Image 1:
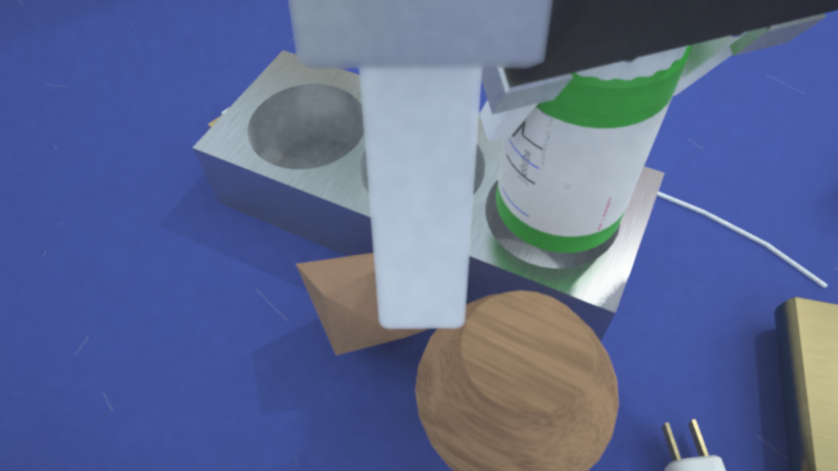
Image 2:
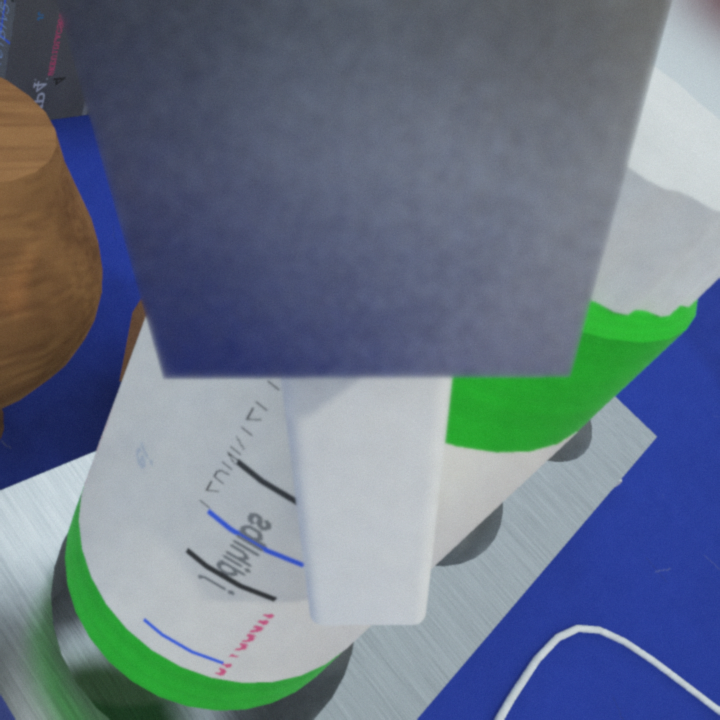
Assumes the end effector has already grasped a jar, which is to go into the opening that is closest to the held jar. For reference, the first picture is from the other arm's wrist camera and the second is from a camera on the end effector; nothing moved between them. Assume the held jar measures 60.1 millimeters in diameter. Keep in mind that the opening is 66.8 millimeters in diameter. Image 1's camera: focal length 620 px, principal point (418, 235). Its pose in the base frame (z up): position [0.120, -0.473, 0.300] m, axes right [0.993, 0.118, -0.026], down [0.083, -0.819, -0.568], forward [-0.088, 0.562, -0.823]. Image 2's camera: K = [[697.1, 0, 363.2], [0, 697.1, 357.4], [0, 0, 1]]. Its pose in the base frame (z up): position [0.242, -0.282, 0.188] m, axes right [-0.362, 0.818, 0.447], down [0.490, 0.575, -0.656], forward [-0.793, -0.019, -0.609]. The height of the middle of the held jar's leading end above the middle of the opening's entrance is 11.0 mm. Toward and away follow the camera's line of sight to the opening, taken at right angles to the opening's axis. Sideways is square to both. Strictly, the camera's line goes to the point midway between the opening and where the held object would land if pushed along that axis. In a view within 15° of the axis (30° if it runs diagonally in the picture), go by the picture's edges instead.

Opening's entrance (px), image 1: (552, 211)
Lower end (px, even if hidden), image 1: (558, 202)
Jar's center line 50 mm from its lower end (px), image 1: (577, 129)
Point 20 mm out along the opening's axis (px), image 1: (558, 186)
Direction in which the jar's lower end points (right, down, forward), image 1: [0.03, 0.57, 0.82]
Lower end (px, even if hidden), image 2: (219, 558)
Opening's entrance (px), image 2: (217, 587)
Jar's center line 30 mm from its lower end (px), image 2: (273, 478)
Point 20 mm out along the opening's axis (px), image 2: (249, 541)
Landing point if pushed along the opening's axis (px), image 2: (203, 583)
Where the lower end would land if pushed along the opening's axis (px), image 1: (554, 216)

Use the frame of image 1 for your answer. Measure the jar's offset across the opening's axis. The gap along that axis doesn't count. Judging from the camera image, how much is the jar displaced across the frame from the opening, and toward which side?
2 mm toward the right

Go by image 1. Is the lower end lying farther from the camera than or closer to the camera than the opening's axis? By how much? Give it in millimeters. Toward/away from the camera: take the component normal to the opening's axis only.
Closer, 3 mm

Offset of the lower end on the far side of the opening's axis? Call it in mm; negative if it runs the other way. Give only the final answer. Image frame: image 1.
-3
